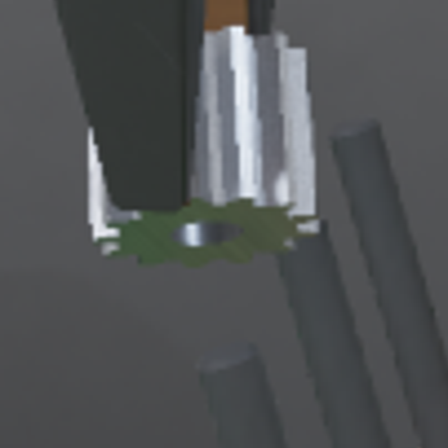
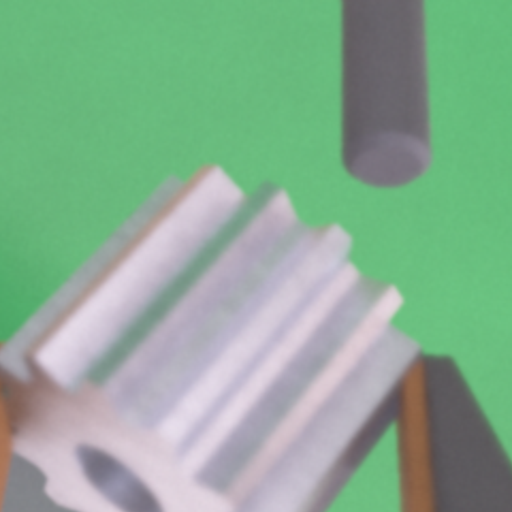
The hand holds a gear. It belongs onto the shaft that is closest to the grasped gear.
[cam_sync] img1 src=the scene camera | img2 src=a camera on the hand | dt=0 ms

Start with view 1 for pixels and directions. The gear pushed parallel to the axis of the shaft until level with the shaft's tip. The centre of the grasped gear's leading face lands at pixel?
(235, 328)
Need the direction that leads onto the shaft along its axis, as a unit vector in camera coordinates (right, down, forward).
[0.26, 0.96, 0.14]
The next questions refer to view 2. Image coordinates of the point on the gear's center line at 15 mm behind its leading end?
(166, 430)
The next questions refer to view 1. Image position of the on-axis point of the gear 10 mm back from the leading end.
(202, 150)
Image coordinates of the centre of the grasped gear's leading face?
(206, 233)
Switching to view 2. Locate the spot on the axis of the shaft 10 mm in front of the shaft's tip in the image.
(389, 270)
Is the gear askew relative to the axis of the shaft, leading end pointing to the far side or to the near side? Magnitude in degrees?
5° to the far side
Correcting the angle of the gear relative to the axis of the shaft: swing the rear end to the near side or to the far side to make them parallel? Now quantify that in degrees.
5° to the far side
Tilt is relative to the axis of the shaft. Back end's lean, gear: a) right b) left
b
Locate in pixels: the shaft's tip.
(387, 167)
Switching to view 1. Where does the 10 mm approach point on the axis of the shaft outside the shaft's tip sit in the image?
(201, 267)
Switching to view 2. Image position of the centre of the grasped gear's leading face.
(284, 292)
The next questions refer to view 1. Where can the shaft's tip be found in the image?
(226, 351)
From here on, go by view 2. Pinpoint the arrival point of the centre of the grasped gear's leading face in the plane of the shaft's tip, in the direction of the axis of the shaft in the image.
(286, 172)
